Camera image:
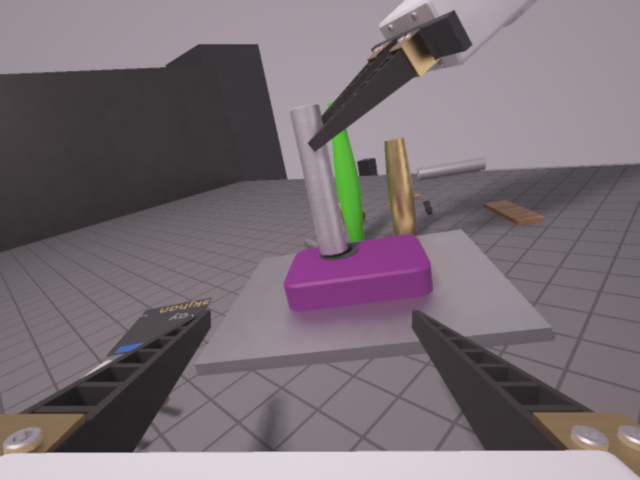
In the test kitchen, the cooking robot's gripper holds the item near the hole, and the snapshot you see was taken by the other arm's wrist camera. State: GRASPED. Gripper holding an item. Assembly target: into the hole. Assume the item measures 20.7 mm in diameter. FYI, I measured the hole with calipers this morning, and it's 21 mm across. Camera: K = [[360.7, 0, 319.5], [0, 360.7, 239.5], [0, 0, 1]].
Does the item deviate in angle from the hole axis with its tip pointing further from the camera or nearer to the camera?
Nearer
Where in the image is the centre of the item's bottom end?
(334, 250)
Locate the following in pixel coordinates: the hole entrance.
(338, 250)
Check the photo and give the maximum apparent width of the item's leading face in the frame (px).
28 px
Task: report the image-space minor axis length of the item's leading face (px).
7 px
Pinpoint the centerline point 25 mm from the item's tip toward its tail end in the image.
(327, 218)
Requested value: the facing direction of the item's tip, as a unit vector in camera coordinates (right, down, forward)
[0.21, 0.95, 0.23]
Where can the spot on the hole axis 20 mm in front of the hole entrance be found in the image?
(334, 225)
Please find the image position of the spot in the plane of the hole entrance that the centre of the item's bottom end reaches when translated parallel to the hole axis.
(334, 253)
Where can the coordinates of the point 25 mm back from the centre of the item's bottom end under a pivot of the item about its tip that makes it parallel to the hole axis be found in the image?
(328, 218)
